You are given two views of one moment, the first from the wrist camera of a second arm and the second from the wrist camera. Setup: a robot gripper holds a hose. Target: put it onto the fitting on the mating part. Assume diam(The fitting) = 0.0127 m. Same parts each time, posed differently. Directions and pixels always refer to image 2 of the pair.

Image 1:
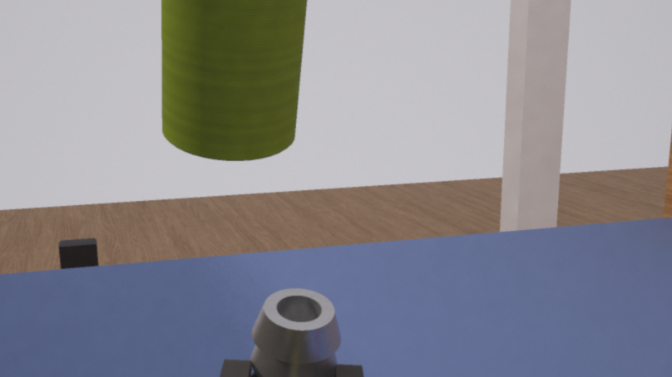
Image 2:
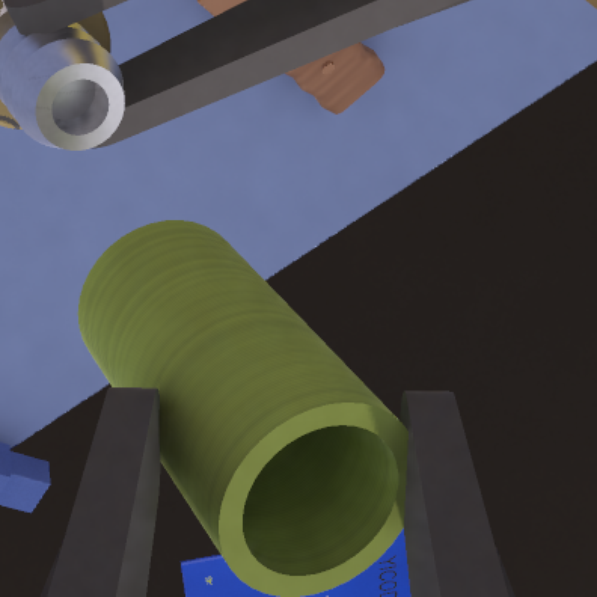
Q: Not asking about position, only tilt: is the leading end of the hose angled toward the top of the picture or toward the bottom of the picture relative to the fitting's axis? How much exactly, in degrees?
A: Down, 1°
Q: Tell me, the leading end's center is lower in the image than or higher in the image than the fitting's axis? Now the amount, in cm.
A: Lower, 1.16 cm
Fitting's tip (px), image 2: (80, 107)
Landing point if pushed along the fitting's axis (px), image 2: (89, 205)

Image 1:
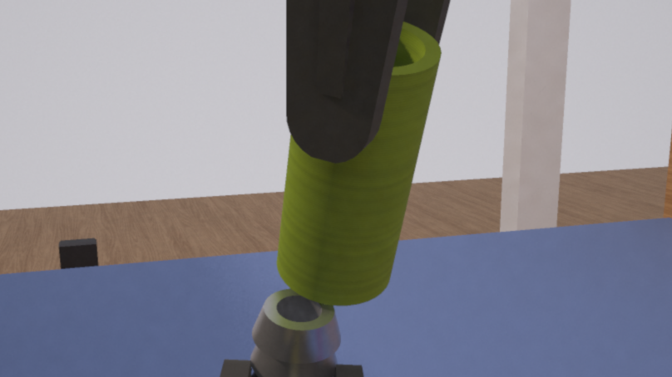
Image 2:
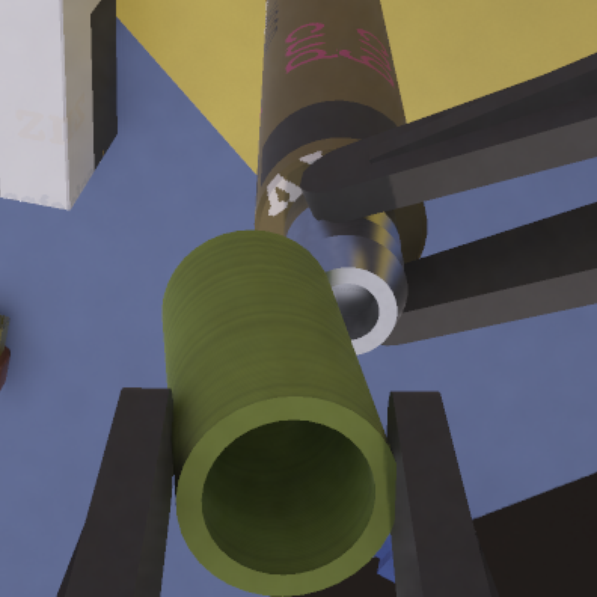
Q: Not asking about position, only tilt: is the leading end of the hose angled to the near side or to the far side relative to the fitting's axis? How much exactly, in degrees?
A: Far side, 4°
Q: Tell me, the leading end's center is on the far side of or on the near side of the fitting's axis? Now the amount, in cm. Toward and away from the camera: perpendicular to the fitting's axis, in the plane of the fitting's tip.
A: Near side, 0.12 cm
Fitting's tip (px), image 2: (347, 312)
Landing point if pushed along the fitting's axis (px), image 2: (248, 302)

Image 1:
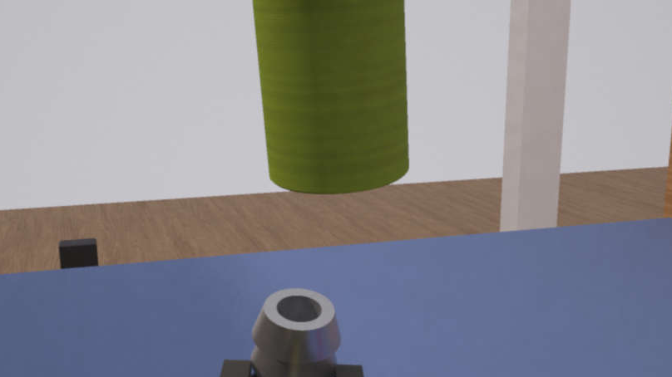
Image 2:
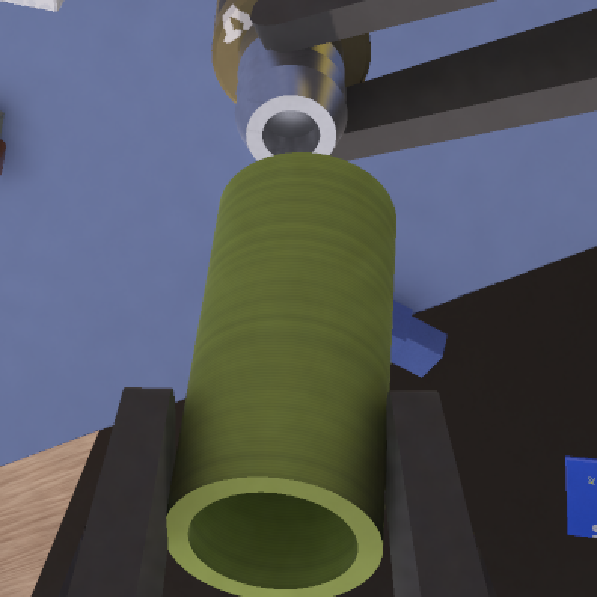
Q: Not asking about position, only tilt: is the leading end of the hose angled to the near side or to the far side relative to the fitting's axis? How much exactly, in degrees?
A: Near side, 12°
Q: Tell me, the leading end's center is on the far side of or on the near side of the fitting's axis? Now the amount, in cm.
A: Near side, 0.40 cm
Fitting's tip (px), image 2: (291, 135)
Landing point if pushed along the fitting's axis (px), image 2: (305, 103)

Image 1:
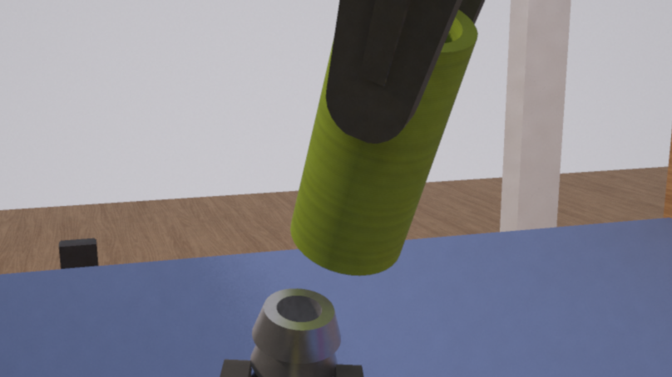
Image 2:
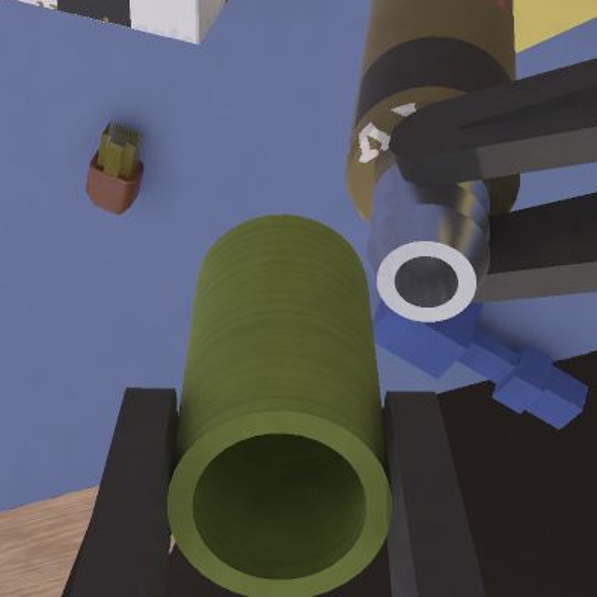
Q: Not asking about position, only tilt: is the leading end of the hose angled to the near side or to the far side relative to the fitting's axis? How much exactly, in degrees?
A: Far side, 10°
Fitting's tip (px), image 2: (426, 282)
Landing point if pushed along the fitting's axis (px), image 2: (287, 264)

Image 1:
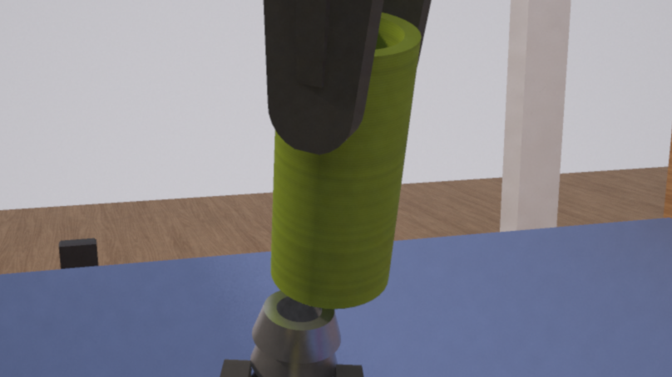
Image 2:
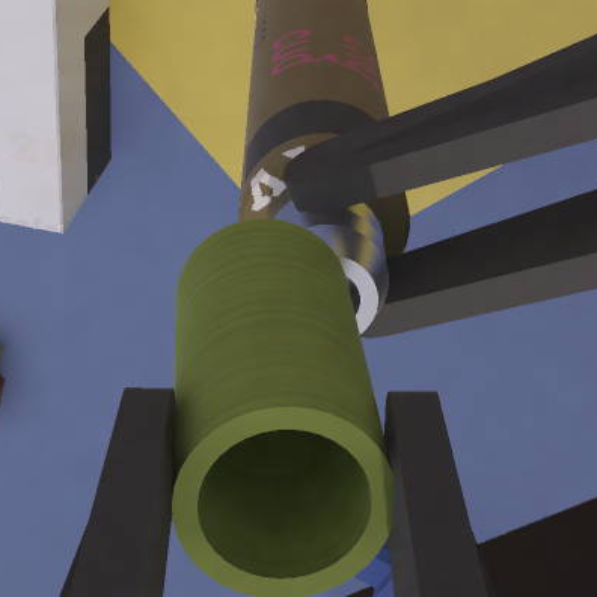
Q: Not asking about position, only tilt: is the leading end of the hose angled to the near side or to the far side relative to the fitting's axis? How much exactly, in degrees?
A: 0°
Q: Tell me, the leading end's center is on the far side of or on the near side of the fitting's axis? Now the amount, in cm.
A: Near side, 0.17 cm
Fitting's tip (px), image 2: (328, 300)
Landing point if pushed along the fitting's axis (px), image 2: (262, 285)

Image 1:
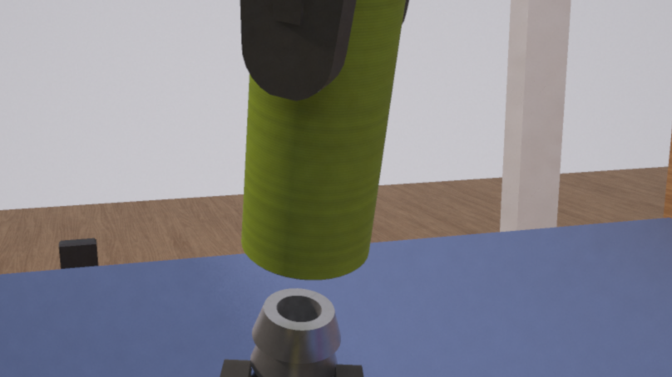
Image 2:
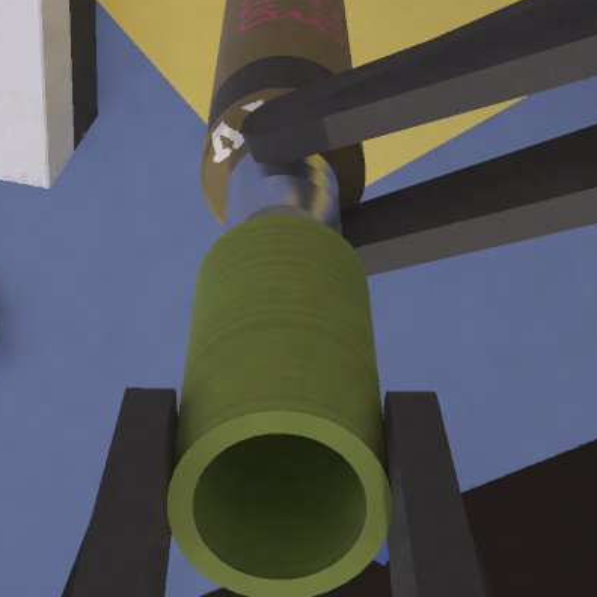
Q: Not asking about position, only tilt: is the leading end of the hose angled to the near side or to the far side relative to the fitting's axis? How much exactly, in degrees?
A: 0°
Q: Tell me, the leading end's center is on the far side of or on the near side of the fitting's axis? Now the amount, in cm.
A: 0.00 cm
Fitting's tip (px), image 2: (282, 247)
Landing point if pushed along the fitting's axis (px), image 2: (282, 247)
